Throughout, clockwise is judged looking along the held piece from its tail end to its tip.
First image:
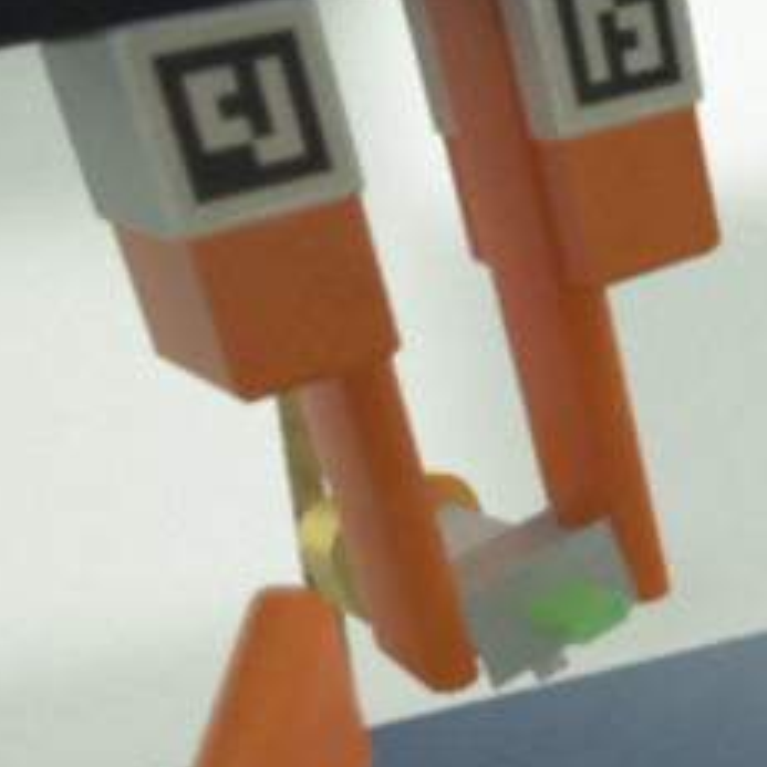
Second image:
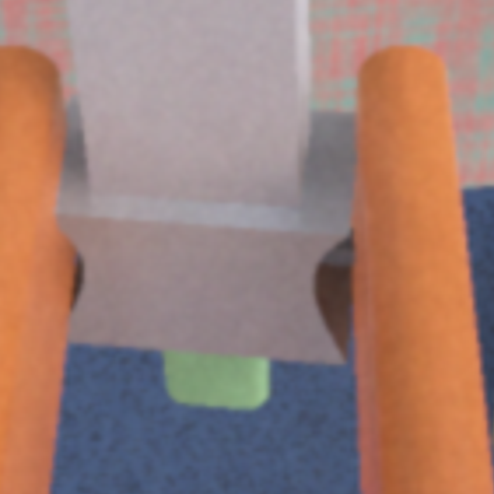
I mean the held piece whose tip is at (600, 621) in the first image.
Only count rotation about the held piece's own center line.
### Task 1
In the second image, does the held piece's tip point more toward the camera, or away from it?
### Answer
Away

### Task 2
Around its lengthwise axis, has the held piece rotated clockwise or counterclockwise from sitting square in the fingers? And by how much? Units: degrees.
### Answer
6.7 degrees clockwise
